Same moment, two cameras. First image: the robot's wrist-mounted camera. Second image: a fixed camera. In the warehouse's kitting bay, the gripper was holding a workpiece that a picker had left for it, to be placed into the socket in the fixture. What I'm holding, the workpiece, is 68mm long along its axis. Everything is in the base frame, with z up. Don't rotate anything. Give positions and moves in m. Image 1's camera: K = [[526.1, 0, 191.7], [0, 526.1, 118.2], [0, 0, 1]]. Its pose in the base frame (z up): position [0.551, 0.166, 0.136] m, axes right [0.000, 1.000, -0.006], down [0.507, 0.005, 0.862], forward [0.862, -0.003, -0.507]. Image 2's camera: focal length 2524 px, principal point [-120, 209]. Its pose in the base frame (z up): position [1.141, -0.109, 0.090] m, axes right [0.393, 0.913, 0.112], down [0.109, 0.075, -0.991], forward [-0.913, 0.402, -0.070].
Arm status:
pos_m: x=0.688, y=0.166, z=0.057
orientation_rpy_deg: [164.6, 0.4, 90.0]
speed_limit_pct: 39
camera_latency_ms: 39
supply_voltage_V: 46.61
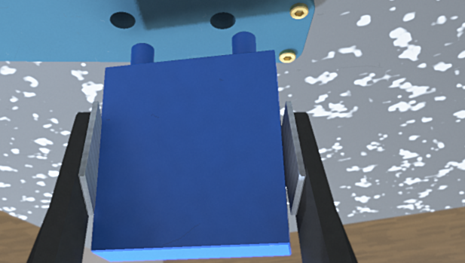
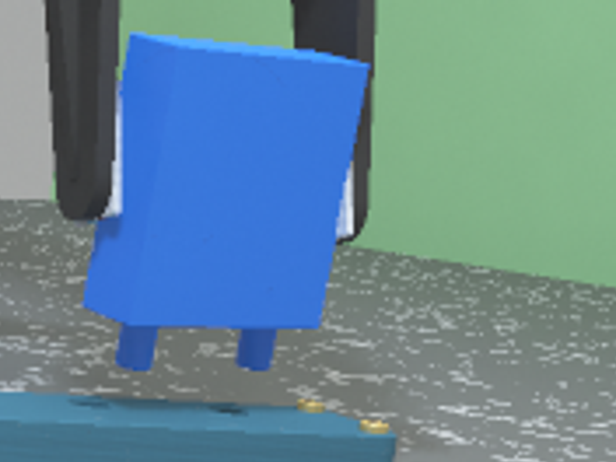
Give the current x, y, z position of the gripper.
x=0.688, y=0.166, z=0.057
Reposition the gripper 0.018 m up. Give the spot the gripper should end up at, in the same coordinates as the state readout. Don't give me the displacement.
x=0.688, y=0.166, z=0.075
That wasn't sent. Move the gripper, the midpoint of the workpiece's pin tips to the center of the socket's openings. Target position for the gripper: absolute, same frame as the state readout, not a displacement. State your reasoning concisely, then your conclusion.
Now at x=0.688, y=0.166, z=0.057
Move by x=0.000, y=-0.007, z=-0.009
x: 0.688 + 0.000 = 0.688
y: 0.166 - 0.007 = 0.159
z: 0.057 - 0.009 = 0.048
=> x=0.688, y=0.159, z=0.048
